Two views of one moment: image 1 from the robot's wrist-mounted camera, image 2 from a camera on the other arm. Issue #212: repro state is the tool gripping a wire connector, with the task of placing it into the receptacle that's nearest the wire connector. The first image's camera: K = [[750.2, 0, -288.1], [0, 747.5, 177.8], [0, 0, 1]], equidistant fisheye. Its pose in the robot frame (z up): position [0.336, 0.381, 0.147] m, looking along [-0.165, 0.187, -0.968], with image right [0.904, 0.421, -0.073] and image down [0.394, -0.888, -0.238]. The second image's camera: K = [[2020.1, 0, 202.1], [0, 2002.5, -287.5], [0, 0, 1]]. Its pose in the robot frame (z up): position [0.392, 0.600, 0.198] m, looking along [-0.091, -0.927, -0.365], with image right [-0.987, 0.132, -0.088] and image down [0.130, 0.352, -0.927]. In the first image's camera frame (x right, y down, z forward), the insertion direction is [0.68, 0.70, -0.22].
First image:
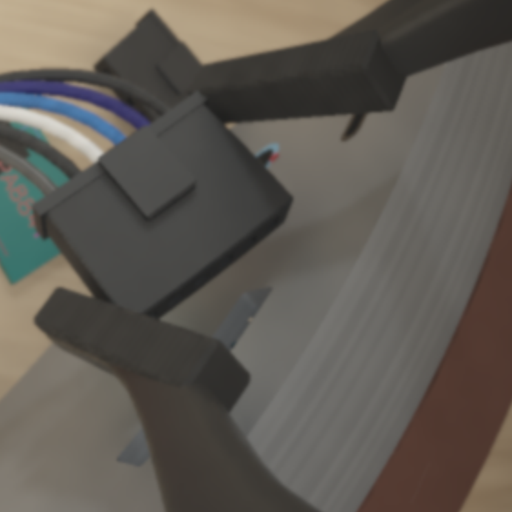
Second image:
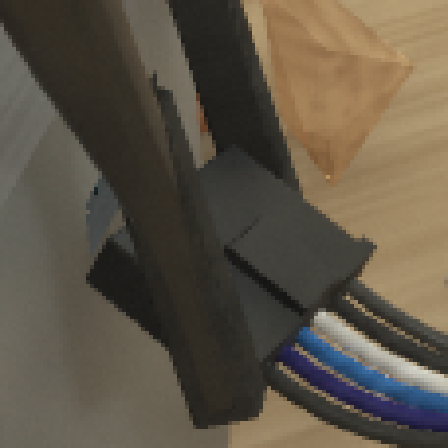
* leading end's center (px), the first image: (214, 271)
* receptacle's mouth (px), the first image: (199, 374)
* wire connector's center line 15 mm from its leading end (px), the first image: (144, 187)
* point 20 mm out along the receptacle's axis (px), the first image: (98, 261)
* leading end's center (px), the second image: (161, 208)
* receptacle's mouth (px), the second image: (125, 159)
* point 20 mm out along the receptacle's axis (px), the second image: (292, 172)
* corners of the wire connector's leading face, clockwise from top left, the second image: (107, 237), (233, 140), (210, 182), (82, 282)
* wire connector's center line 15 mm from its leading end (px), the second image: (267, 293)
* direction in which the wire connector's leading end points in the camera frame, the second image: [-0.78, -0.54, 0.32]
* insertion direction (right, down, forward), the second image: [-0.96, -0.01, 0.27]
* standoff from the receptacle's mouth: 7 mm
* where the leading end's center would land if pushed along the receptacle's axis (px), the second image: (98, 203)
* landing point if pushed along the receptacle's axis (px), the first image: (248, 311)
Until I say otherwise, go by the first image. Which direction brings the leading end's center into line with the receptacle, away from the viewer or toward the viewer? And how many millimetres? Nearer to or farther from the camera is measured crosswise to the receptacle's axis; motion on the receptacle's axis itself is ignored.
3 mm toward
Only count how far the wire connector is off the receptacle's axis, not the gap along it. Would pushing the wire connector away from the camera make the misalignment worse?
Yes
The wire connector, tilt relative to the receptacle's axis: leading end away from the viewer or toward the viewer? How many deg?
32.7 degrees toward
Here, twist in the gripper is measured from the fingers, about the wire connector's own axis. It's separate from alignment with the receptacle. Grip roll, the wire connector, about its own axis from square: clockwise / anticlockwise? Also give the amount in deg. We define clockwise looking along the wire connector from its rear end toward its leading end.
7.9 degrees anticlockwise
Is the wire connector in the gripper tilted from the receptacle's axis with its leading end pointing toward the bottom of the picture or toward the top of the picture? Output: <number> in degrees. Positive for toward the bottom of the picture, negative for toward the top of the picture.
3.6
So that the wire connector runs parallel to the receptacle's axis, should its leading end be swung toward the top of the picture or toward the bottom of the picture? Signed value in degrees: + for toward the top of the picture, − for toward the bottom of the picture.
3.6
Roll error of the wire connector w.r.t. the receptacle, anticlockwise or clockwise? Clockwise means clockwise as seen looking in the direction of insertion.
clockwise
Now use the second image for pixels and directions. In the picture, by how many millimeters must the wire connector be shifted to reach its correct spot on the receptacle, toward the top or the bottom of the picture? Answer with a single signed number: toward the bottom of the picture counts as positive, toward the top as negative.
-5 mm
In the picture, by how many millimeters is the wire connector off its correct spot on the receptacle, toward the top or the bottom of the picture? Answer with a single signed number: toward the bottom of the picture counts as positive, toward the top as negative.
+5 mm
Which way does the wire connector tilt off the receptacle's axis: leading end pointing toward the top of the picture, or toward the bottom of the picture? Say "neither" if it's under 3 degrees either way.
up
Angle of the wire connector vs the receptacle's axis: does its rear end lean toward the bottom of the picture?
yes
